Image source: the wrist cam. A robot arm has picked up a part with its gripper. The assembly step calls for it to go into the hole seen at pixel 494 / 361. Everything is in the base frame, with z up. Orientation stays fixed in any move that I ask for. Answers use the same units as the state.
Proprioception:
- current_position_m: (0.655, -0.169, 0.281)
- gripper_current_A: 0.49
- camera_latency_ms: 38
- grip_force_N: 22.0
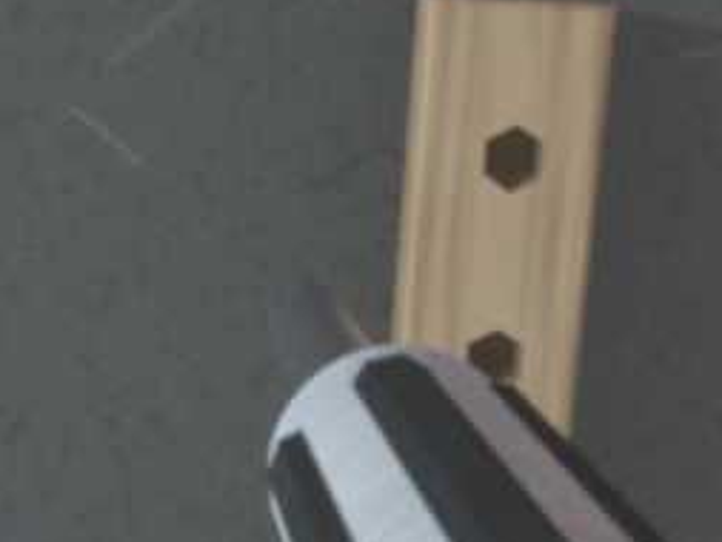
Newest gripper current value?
0.49 A
